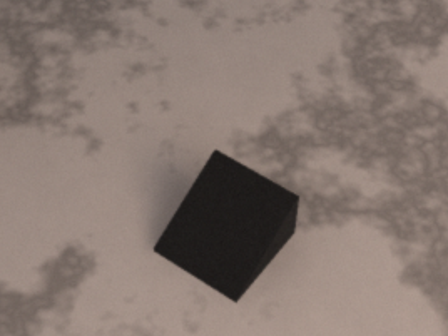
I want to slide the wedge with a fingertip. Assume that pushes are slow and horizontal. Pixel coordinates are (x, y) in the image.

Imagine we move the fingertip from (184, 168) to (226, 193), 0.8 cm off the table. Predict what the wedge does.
It slides, and turns clockwise by about 10° (seen from above).

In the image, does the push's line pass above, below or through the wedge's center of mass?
Above it

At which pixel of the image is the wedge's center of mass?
(233, 220)

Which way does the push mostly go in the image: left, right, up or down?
right
